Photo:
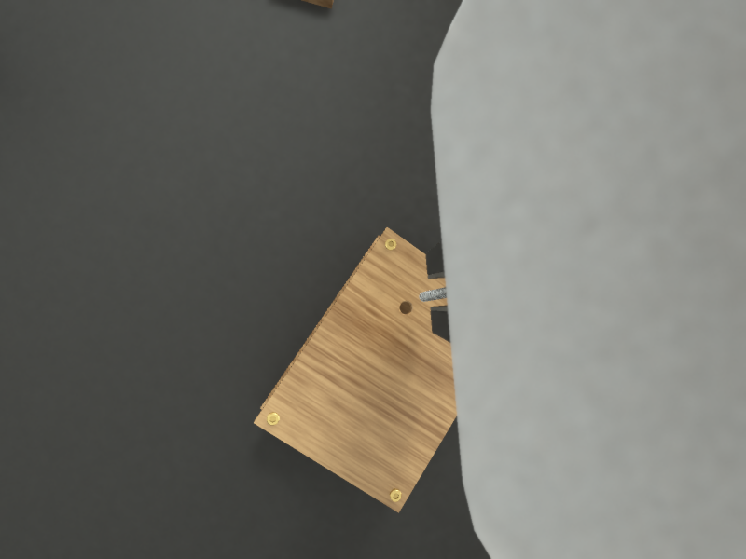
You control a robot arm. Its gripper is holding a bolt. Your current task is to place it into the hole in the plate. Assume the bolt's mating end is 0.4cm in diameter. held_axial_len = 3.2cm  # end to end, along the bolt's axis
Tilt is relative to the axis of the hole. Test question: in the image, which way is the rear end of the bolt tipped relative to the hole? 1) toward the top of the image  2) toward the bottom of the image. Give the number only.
1
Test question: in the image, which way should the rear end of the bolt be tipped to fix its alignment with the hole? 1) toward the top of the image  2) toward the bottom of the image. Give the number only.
2
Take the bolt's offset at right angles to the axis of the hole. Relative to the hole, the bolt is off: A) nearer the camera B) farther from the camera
B
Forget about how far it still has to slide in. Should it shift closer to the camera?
Yes
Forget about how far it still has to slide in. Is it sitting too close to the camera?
No
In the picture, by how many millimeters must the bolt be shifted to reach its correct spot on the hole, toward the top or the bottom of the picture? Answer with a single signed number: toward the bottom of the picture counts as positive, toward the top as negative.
+5 mm
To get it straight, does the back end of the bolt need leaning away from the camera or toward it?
Toward the camera
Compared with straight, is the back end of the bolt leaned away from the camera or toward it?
Away from the camera
